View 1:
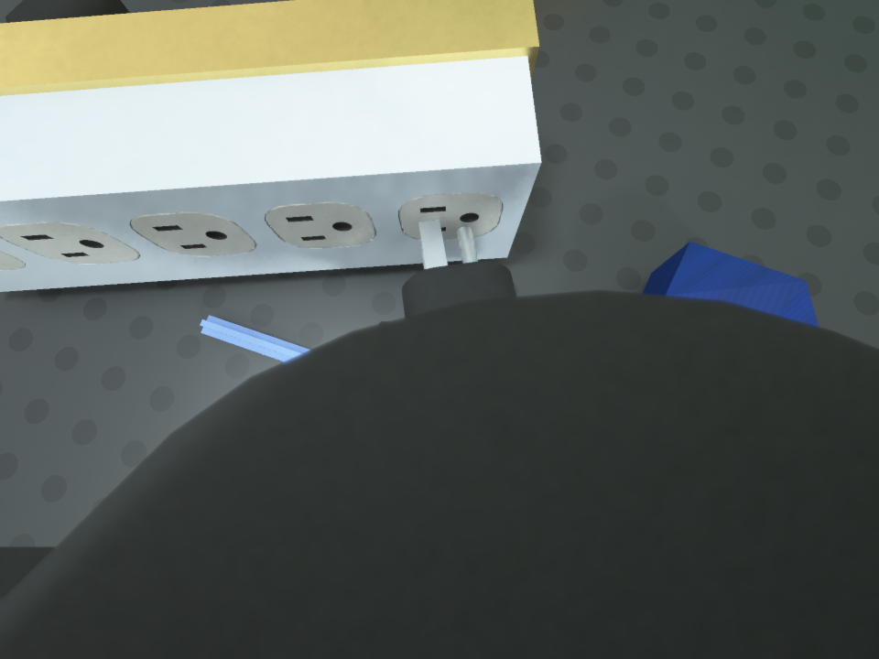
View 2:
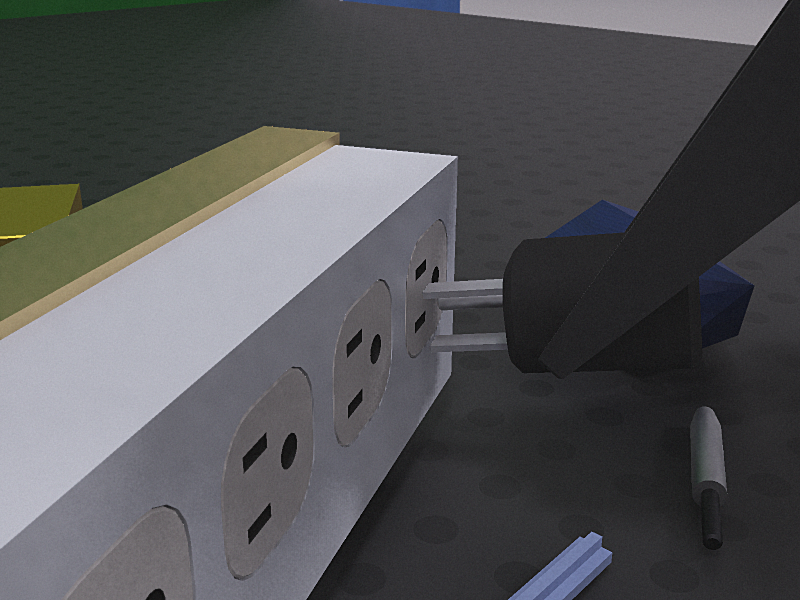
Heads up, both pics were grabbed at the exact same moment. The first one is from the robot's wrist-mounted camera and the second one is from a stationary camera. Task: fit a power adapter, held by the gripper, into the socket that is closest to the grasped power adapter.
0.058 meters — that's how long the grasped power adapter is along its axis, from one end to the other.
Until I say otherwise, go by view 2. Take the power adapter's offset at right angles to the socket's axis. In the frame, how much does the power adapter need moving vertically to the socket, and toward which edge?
4.7 mm, toward the top edge
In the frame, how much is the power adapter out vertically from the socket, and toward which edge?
4.7 mm, toward the bottom edge
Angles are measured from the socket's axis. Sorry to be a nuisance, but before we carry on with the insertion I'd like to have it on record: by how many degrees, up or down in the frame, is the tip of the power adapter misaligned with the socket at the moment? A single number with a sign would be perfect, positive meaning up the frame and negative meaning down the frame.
-11°
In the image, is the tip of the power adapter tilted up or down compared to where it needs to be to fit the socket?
down
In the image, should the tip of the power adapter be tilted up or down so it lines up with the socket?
up
